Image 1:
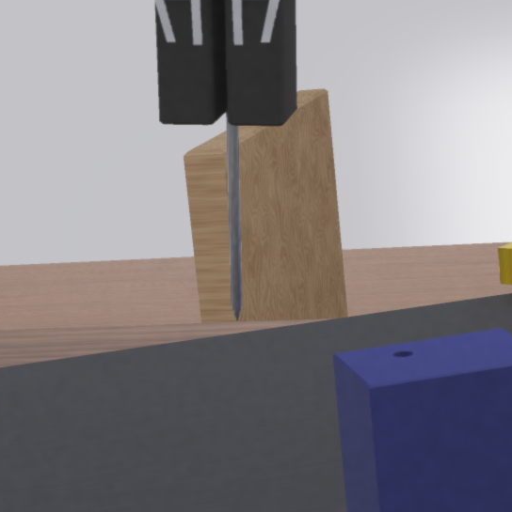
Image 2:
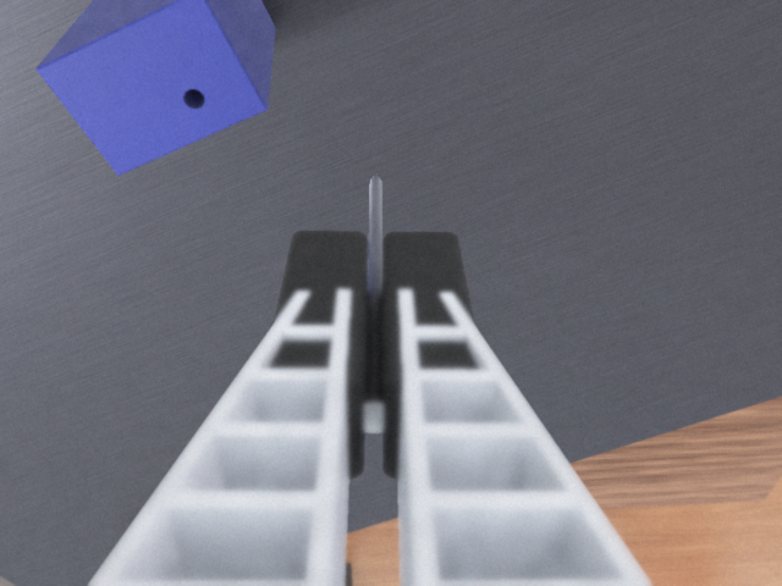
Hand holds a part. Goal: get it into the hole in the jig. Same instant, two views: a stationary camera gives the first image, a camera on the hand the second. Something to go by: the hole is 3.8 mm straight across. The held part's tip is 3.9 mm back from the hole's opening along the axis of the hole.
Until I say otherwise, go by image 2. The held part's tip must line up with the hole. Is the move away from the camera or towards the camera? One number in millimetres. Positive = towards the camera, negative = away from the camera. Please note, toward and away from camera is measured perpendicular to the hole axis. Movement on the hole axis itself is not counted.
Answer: +11.3

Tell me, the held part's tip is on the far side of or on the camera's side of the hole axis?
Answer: Far side

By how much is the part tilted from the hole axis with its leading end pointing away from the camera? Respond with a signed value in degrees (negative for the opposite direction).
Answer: +3

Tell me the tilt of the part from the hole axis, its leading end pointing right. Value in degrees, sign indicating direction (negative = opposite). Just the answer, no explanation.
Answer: +6

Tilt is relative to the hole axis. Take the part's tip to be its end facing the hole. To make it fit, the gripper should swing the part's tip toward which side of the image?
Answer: Left
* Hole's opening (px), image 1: [403, 354]
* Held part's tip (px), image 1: [237, 320]
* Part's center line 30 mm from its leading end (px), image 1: [233, 169]
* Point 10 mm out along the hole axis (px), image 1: [398, 300]
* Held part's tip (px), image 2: [375, 174]
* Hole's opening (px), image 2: [194, 99]
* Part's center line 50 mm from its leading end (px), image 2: [374, 332]
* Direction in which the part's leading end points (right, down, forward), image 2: [-0.01, -0.57, 0.82]
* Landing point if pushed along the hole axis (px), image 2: [374, 165]
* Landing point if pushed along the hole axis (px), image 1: [239, 340]

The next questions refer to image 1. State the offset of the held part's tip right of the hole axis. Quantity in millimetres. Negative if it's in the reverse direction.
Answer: -30.1

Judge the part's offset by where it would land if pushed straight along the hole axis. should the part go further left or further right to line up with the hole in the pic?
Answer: further right
